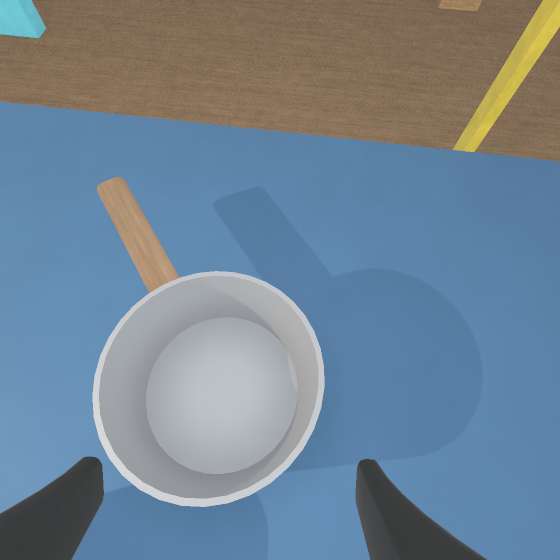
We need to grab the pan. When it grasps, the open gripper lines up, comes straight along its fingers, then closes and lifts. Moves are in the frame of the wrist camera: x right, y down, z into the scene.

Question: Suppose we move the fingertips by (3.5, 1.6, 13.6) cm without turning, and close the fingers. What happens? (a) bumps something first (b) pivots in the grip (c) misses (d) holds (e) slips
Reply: b

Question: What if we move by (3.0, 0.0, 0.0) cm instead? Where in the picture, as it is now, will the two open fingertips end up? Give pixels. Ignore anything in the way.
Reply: (220, 479) and (471, 481)

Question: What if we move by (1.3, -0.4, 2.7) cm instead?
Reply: (183, 422) and (377, 424)

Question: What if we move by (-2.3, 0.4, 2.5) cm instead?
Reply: (72, 448) and (271, 449)

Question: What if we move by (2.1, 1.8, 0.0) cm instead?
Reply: (185, 548) and (437, 549)

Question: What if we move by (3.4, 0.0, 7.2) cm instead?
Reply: (255, 390) and (394, 392)

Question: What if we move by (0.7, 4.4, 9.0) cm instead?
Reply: (205, 464) and (331, 465)

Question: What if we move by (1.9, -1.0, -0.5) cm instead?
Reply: (168, 450) and (435, 453)
